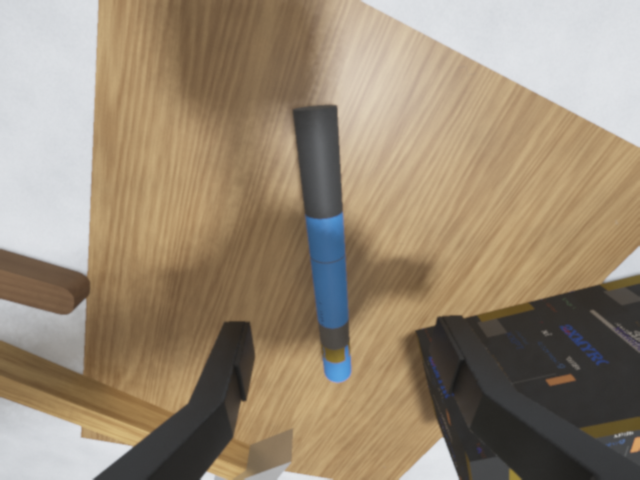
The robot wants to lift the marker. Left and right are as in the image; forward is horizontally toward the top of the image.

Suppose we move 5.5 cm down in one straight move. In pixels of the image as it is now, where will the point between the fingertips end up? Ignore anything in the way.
(333, 257)

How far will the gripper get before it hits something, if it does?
About 4.4 cm

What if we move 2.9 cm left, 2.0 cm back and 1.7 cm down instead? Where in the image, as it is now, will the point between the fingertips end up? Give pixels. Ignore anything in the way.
(273, 341)

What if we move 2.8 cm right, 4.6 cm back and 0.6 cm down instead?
(398, 397)
